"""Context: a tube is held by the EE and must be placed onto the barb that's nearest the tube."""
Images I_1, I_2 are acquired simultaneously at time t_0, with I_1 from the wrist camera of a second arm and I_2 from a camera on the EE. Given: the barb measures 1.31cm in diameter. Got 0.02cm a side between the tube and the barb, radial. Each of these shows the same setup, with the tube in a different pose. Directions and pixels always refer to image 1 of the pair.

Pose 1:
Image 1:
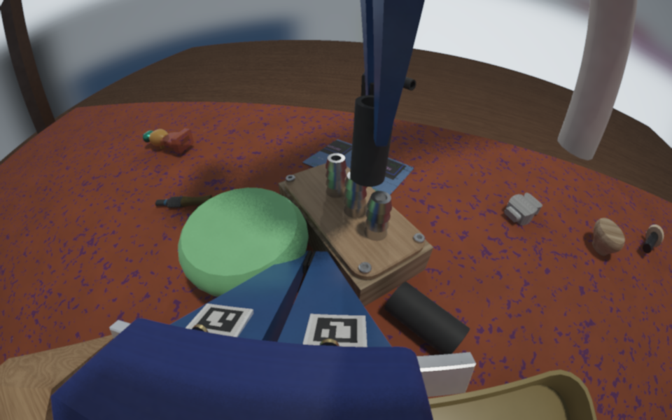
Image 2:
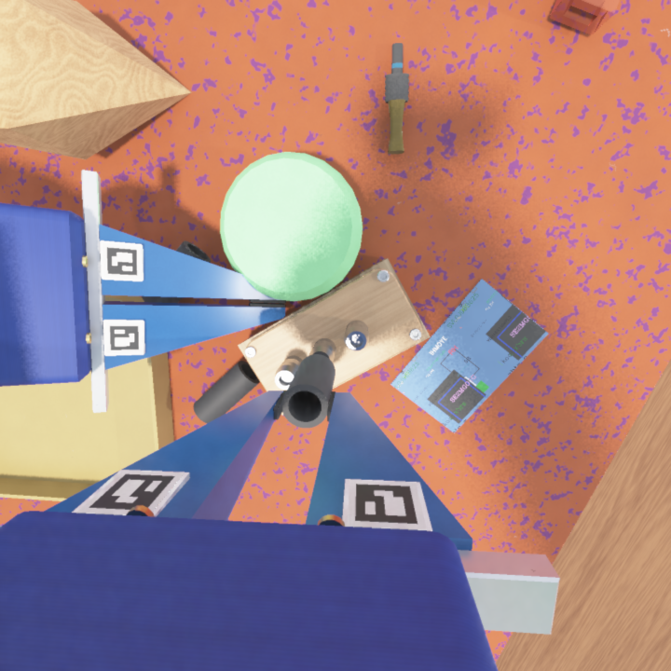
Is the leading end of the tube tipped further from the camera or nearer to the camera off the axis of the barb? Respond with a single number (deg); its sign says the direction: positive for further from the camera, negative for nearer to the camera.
0

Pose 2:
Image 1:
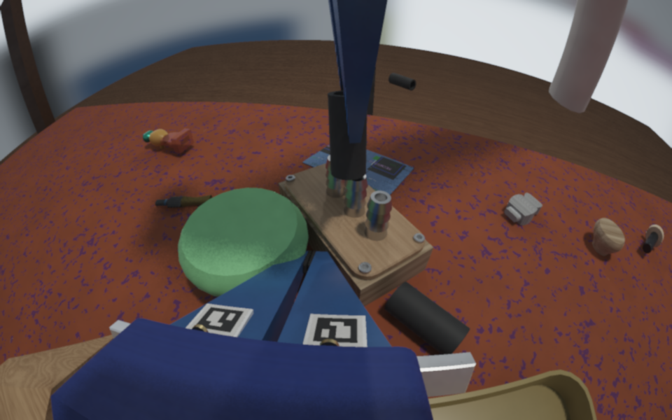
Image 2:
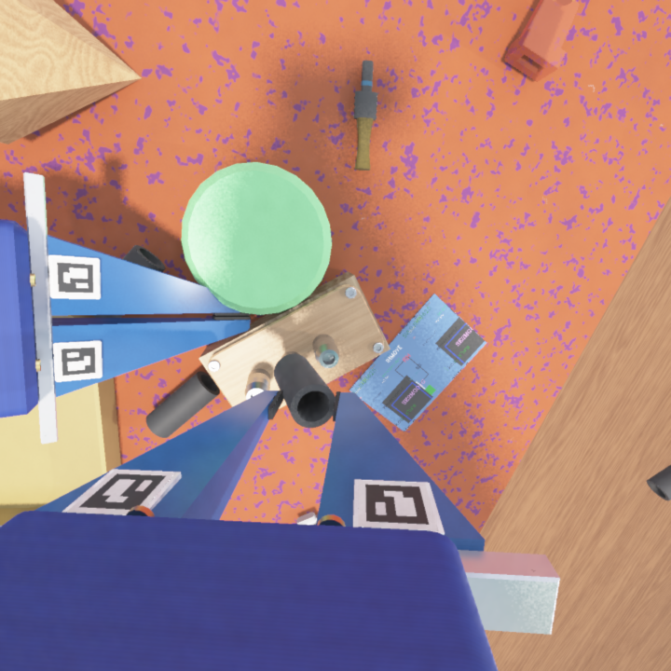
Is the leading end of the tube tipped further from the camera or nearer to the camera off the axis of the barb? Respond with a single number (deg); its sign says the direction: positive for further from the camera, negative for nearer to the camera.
-10
